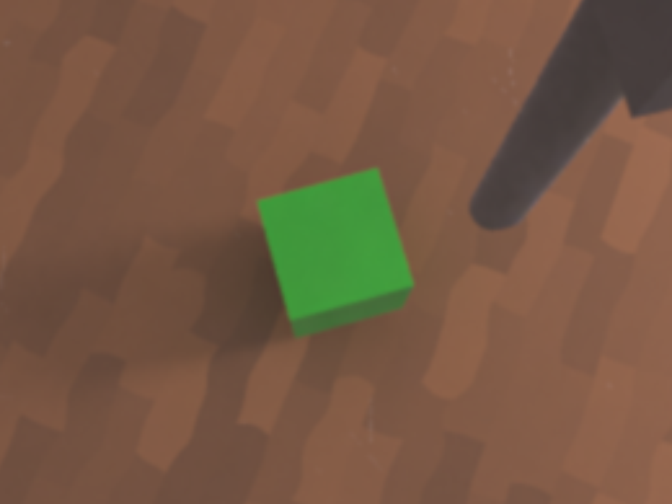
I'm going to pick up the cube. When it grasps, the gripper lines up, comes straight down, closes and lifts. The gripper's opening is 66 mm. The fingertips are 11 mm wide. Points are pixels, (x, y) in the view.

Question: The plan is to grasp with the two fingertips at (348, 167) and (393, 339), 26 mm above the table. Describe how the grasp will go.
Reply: It's held firmly, and lifts cleanly.
